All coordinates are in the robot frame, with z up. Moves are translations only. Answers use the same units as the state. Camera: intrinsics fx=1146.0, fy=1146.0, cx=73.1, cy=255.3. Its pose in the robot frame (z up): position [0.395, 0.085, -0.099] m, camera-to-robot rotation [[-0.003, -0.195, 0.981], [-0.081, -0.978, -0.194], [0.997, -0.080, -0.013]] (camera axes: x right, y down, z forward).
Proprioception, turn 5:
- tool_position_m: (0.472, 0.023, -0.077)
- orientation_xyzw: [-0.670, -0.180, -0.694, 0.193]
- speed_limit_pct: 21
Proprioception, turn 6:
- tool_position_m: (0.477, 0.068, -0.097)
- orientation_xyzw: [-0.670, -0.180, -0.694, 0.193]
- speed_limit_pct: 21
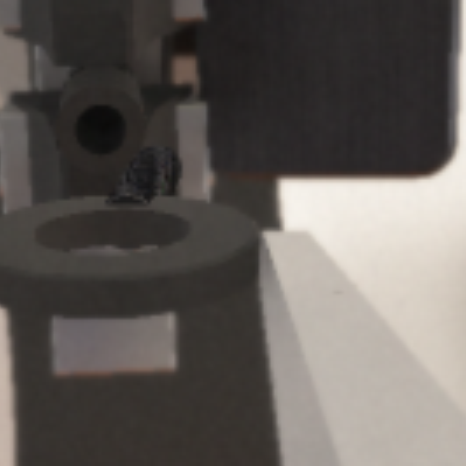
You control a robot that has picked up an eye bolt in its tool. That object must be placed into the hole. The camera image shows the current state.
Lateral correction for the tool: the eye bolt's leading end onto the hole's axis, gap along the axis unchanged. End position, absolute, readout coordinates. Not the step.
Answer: (0.477, 0.070, -0.102)

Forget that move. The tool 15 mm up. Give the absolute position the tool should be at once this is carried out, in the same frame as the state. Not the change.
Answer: (0.477, 0.068, -0.082)
